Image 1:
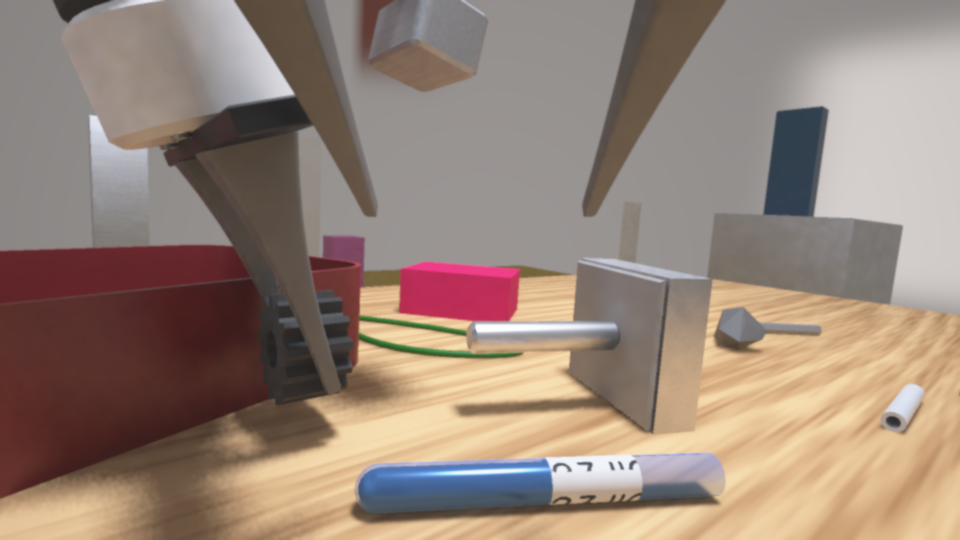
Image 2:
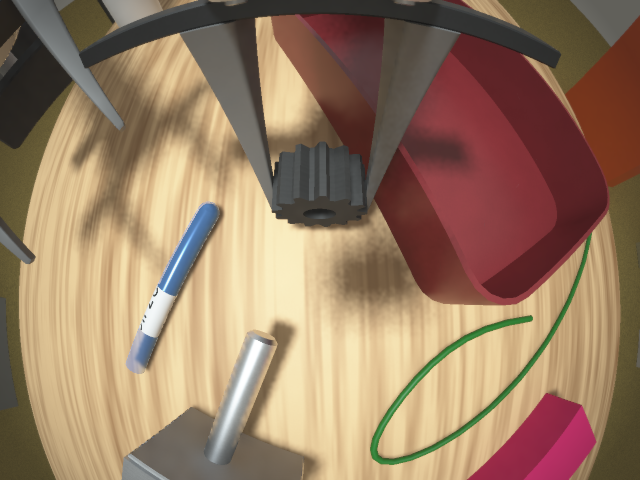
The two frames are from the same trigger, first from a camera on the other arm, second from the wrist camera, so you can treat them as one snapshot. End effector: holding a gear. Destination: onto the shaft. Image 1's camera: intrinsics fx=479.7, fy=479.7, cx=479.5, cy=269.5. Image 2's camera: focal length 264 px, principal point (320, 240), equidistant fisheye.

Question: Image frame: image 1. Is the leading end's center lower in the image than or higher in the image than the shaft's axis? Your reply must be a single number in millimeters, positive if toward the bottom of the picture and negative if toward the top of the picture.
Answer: 0
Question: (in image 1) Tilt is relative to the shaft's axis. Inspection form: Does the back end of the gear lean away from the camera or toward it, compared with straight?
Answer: The back end leans 21° toward the camera.
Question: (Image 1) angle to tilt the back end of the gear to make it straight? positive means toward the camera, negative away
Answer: -21°
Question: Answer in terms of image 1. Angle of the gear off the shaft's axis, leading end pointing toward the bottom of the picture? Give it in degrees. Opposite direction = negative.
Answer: -6
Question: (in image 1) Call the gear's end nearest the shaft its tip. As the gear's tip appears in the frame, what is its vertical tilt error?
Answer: Tip tilted up
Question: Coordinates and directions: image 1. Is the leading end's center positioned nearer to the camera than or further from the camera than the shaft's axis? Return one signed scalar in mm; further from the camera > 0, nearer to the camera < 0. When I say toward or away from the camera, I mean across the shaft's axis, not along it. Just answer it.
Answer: +2
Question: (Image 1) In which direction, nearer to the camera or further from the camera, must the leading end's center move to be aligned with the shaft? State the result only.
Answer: Nearer
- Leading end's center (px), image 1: (333, 341)
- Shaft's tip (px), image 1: (469, 337)
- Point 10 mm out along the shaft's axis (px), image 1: (444, 338)
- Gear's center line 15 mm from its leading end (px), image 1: (291, 346)
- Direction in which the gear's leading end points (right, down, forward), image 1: [0.79, -0.04, 0.61]
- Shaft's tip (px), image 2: (263, 334)
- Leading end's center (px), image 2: (319, 214)
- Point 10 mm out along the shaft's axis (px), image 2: (273, 310)
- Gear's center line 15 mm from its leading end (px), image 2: (319, 179)
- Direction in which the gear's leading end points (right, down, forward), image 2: [0.00, 0.98, -0.22]
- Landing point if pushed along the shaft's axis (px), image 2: (269, 336)
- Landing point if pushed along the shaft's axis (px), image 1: (467, 338)
